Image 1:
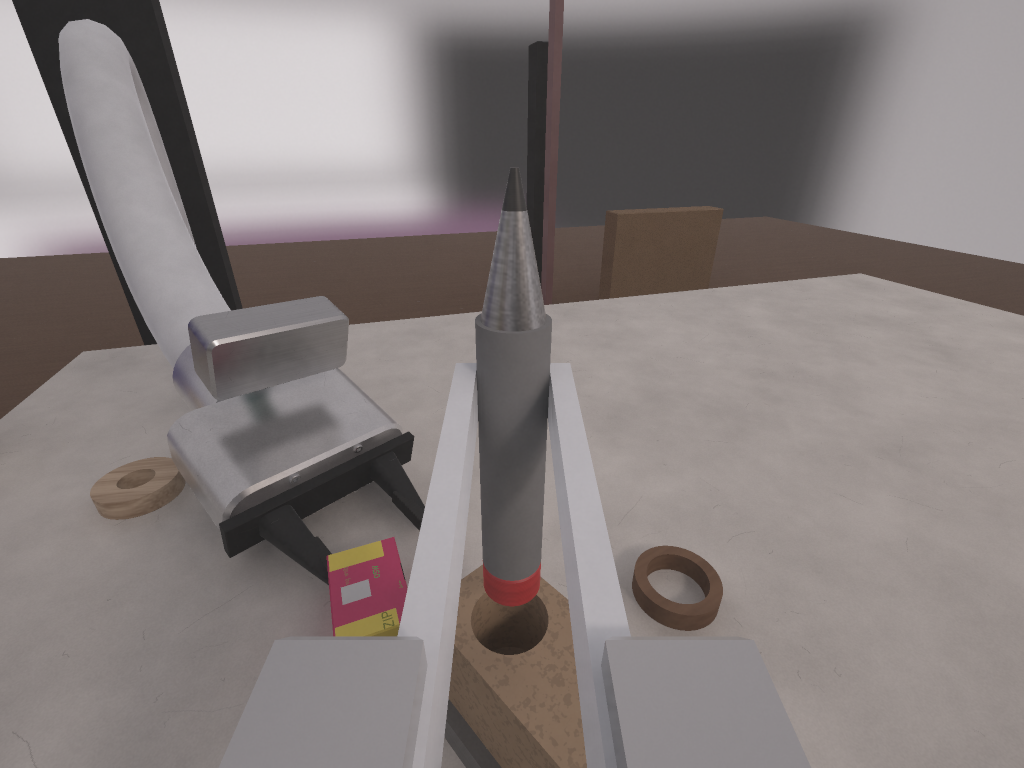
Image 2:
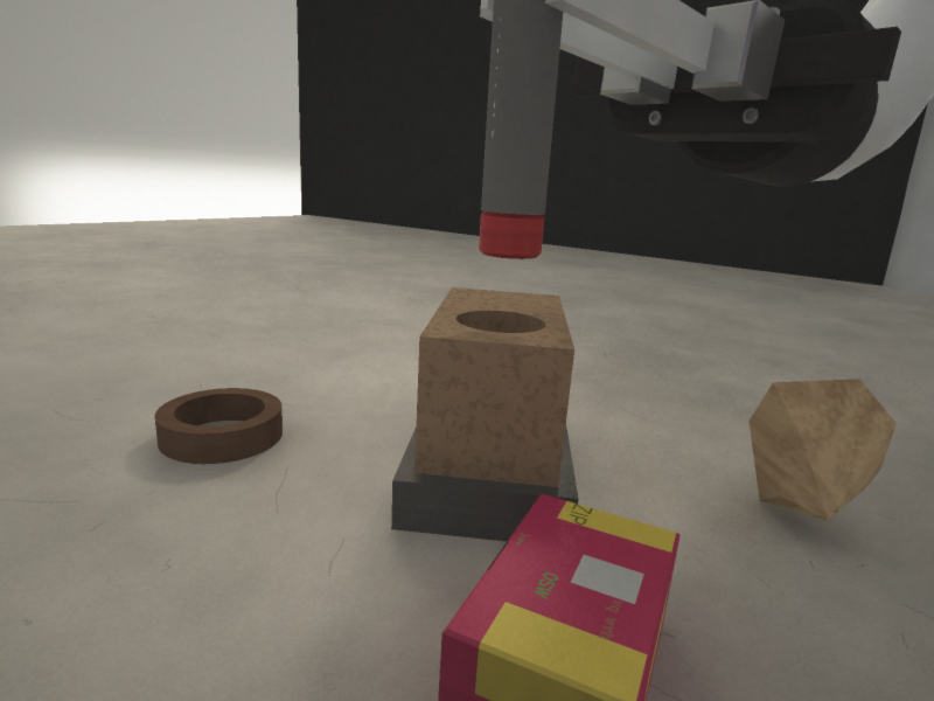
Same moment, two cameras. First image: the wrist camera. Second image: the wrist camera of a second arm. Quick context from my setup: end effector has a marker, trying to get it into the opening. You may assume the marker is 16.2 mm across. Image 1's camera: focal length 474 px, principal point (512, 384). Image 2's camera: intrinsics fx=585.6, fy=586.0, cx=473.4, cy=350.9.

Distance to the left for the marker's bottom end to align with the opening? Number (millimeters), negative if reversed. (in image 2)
0.9
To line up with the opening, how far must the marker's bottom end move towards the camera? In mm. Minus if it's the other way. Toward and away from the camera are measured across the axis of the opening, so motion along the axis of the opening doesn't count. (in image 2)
1.9
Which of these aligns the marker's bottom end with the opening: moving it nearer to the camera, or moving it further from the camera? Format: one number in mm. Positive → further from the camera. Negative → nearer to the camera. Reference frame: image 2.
-1.9
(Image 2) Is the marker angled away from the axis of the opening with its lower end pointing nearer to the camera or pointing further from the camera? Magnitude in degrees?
0°
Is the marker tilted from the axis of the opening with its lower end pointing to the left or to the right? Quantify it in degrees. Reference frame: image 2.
0°
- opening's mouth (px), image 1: (509, 617)
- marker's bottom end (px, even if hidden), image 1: (511, 584)
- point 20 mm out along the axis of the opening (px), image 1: (509, 571)
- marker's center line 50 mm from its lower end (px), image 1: (512, 438)
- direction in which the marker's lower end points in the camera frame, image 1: [-0.01, 0.89, 0.46]
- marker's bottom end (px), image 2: (509, 255)
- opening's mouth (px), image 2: (500, 320)
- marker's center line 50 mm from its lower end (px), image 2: (525, 40)
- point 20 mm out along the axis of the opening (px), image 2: (506, 244)
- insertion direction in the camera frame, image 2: [-0.06, 0.95, 0.29]
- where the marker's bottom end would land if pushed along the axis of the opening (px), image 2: (504, 319)
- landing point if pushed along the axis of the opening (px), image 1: (511, 623)
